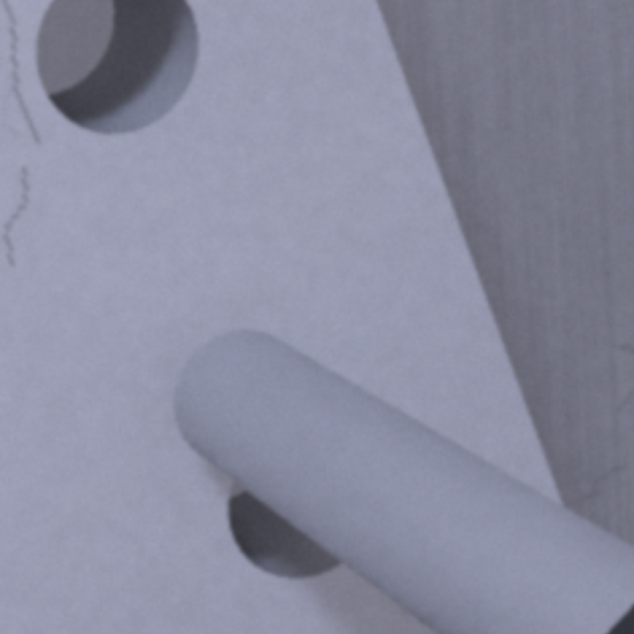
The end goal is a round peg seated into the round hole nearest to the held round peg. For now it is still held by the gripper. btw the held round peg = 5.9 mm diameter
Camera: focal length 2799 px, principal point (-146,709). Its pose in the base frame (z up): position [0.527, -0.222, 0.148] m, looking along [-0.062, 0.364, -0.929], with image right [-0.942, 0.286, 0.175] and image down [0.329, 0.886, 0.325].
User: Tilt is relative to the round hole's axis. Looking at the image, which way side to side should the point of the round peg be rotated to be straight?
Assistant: Right
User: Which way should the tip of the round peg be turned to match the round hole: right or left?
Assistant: Right
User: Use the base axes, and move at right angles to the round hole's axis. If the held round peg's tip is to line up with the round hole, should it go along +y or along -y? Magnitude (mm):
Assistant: 6.3 mm +y
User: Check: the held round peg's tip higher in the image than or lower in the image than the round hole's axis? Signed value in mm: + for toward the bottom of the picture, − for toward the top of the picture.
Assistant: -5.4
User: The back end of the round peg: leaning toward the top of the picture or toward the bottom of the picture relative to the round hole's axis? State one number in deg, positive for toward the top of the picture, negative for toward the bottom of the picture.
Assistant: 0
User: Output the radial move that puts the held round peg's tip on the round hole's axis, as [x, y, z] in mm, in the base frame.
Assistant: [-2.1, 6.3, 0.0]
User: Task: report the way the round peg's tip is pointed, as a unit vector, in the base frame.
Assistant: [0.03, -0.01, -1.00]
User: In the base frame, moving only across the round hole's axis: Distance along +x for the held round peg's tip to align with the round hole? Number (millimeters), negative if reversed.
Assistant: -2.1
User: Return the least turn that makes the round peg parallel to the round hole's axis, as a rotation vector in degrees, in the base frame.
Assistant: [0, 2, 0]
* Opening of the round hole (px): (303,503)
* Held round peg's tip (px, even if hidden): (236,395)
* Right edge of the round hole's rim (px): (378,499)
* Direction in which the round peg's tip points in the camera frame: [-0.20, -0.32, 0.92]
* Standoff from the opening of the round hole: 1.7 mm
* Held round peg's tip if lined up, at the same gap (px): (316,513)
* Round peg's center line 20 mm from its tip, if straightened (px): (402,517)
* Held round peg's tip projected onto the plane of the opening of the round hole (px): (224,387)
